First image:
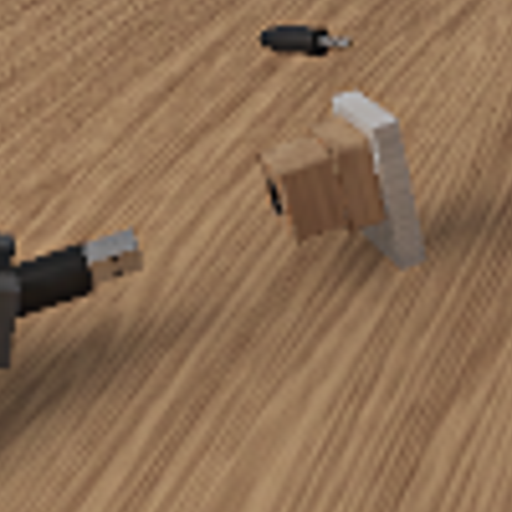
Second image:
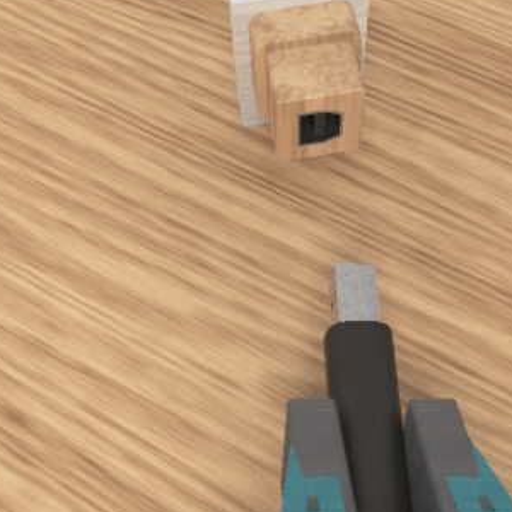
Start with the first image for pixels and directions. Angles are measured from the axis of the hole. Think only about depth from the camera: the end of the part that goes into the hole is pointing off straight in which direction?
Toward the camera
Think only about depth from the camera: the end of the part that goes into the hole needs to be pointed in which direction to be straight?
Away from the camera
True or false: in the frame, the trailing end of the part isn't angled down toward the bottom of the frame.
True
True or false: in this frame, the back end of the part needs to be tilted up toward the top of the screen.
False
